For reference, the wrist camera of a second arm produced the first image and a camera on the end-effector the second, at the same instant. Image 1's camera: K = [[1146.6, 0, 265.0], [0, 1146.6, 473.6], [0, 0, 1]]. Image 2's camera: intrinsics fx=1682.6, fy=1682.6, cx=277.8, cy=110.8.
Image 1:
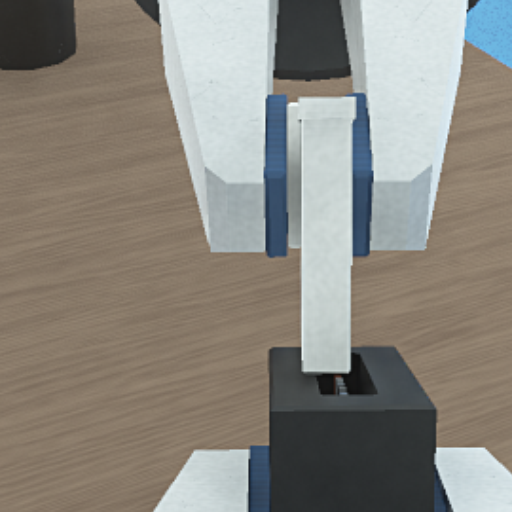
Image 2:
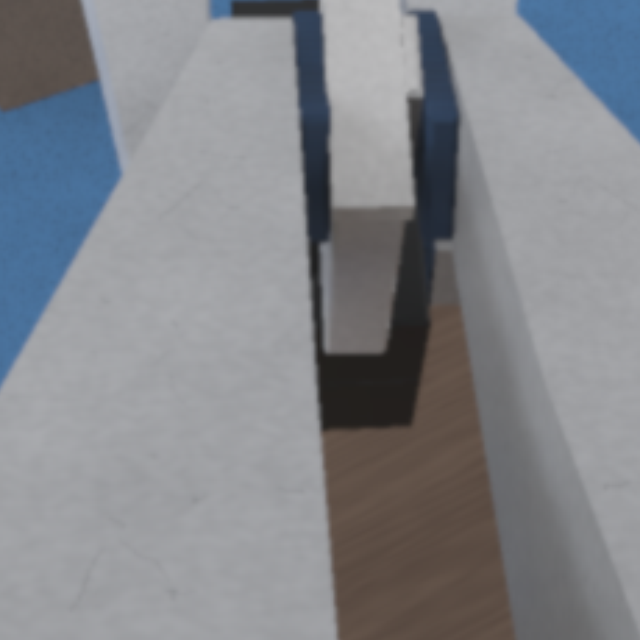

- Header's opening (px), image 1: [341, 372]
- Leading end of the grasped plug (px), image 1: [323, 356]
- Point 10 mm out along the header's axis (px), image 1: [342, 278]
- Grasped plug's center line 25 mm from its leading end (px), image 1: [323, 127]
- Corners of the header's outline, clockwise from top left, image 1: [310, 353], [359, 353], [379, 394], [320, 395]
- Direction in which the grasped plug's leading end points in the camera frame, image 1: [0.01, 0.97, 0.26]
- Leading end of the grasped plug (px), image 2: [349, 228]
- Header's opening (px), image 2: [325, 150]
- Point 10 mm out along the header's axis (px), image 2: [328, 89]
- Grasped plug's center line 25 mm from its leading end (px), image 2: [362, 71]
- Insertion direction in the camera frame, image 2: [0.00, 0.53, 0.85]
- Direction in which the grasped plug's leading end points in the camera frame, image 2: [0.00, 0.51, 0.86]
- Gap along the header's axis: 0.3 mm
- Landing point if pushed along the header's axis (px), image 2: [348, 230]
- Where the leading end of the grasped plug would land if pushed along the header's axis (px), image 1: [323, 359]
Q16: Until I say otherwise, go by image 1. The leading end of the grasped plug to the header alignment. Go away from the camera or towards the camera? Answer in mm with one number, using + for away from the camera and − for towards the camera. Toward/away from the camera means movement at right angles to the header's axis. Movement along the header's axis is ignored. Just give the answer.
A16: -7.8
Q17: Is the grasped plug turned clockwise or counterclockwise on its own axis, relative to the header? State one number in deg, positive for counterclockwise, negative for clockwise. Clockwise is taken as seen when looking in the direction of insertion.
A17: -1
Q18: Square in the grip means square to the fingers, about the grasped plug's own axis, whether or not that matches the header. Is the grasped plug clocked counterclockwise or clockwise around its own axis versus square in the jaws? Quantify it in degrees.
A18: 0°
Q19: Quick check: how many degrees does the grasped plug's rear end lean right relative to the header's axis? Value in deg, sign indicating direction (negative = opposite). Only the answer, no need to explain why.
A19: 0
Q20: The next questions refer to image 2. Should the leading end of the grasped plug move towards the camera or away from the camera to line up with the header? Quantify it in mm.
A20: Away, 7.7 mm
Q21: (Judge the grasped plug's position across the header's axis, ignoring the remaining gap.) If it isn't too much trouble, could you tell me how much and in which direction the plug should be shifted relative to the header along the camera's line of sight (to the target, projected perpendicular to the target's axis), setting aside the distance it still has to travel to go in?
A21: 7.7 mm away from the camera
